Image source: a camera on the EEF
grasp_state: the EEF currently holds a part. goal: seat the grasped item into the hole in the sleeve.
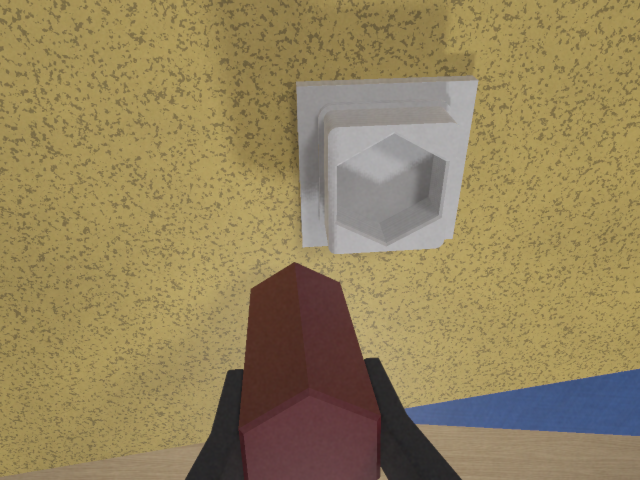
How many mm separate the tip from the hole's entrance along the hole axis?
12.6 mm

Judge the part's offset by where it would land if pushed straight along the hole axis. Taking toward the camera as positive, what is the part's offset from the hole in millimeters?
-34.9 mm

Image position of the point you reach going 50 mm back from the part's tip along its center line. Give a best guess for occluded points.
(305, 385)

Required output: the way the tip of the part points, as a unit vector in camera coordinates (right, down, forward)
[-0.10, -0.34, 0.93]

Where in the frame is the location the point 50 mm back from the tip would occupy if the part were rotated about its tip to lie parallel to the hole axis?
(303, 414)

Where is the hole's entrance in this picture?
(390, 193)

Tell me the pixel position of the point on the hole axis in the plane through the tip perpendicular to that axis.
(397, 210)

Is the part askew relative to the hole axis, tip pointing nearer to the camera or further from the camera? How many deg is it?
Further, 13°

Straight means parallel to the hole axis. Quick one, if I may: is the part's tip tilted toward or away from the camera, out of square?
Away

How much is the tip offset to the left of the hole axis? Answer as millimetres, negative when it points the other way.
+44.0

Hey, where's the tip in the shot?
(296, 307)

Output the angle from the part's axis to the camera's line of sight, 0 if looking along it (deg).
28°

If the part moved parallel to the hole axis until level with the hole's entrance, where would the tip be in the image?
(295, 286)

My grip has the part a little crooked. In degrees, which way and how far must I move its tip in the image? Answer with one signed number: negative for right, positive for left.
-3°

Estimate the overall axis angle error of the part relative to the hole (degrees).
14°
